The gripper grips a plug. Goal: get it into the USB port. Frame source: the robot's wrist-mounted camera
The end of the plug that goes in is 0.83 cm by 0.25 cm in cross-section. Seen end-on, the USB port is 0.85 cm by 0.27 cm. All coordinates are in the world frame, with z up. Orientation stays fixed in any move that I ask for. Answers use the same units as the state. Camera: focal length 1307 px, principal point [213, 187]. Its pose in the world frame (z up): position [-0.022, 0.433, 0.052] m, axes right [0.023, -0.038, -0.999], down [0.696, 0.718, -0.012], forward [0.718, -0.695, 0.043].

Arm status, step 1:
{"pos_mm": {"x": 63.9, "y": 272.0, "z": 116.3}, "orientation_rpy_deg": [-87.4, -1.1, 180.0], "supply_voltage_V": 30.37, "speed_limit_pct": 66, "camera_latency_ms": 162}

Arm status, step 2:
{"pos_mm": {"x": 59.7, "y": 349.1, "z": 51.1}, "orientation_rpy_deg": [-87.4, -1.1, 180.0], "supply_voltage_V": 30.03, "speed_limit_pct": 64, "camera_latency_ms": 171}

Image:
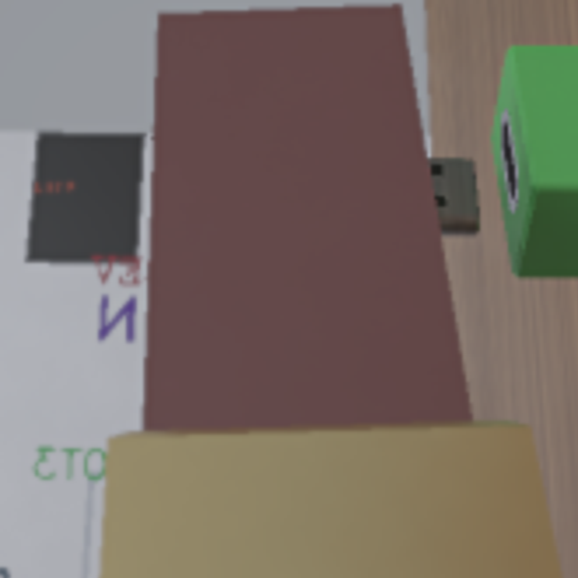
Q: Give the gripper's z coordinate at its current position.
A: 51.1
